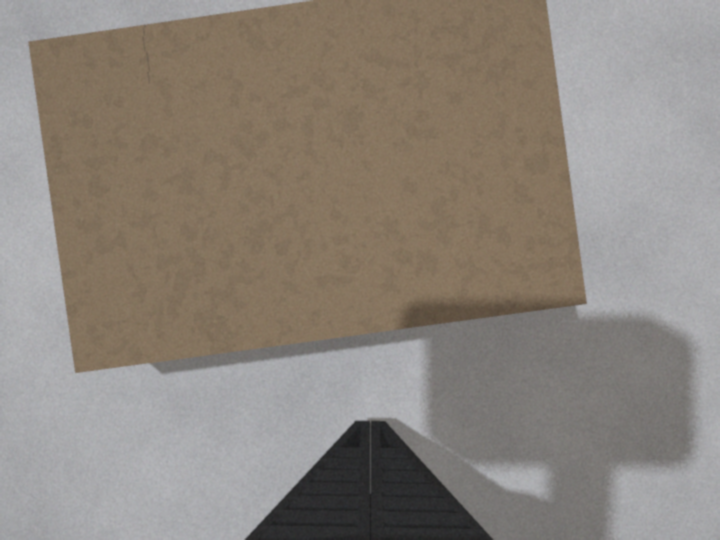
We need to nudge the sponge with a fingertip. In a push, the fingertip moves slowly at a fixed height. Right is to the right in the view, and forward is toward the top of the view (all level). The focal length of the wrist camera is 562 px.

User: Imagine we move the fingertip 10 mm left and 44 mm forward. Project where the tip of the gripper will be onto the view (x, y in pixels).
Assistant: (327, 247)

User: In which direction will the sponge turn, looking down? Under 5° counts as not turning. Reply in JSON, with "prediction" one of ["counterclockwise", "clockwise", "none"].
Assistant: {"prediction": "none"}

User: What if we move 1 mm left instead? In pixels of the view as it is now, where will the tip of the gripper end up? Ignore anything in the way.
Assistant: (366, 432)

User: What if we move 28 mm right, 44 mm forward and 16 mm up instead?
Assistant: (509, 242)
